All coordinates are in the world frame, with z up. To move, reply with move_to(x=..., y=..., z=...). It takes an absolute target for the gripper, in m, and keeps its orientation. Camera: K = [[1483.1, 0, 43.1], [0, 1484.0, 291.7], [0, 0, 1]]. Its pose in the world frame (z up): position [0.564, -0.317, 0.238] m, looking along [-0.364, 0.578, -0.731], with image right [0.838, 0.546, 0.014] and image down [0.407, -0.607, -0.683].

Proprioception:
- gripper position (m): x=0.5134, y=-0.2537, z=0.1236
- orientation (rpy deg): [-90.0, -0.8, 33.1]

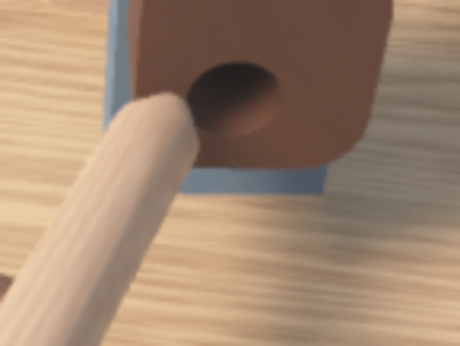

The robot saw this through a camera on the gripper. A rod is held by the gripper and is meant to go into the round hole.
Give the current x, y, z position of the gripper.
x=0.5134, y=-0.2537, z=0.1236
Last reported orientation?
[-90.0, -0.8, 33.1]
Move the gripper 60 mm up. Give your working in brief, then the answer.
Now at x=0.5134, y=-0.2537, z=0.1236
Move by x=0.0000, y=0.0000, z=0.0600
x: 0.5134 + 0.0000 = 0.5134
y: -0.2537 + 0.0000 = -0.2537
z: 0.1236 + 0.0600 = 0.1836
Final answer: move_to(x=0.5134, y=-0.2537, z=0.1836)
